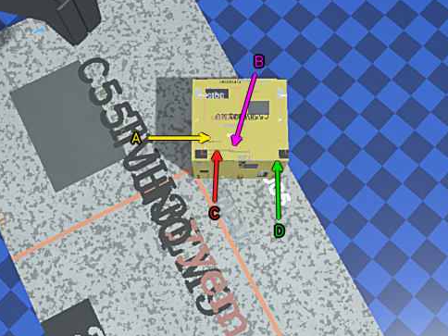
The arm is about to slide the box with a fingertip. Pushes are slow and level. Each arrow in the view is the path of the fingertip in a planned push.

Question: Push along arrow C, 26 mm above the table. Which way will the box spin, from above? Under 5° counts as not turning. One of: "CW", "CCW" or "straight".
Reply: CW
